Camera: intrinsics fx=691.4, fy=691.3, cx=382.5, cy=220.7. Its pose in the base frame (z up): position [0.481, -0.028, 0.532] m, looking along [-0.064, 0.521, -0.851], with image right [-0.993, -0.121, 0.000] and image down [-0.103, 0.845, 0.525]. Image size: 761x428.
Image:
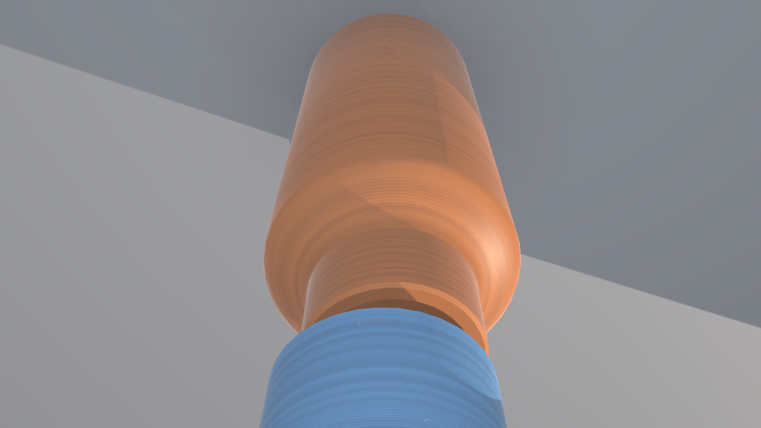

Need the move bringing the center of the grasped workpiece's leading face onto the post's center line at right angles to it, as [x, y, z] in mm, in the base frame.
[-1.5, -1.2, 0.0]

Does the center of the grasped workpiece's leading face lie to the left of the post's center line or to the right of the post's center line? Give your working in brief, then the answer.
Leading end at [383, 396], post at [393, 361]
Gap along the axis ≈ 6.4 mm
Pushed straight on, it lands at [383, 365]
Its miss has a component of 10.7 px to the left
Scale that way ≈ 6.4 px/mm
Offset = 10.7 / 6.4 = 1.7 mm
So: left

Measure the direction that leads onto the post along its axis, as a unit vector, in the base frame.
[0.00, 0.00, -1.00]

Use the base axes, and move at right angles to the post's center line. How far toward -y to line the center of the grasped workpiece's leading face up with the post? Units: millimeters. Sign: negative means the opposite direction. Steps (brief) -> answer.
Move to the right ≈ 1.7 mm, along [-0.99, -0.13, 0.00]
Move away from the viewer ≈ -1.0 mm, along [-0.13, 0.99, 0.00]
y: 1.7 × -0.13 + -1.0 × 0.99 = -1.2 mm
So: 1.2

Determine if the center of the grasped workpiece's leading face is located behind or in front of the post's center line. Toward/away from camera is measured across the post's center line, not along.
behind

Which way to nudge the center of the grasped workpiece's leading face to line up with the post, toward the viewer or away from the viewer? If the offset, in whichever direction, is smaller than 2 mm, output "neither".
neither
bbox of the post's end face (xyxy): [302, 288, 485, 424]
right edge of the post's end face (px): [485, 360]
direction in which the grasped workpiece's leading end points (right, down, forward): [0.00, -0.52, 0.85]
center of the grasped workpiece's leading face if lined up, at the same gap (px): [394, 391]
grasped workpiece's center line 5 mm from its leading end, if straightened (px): [383, 422]
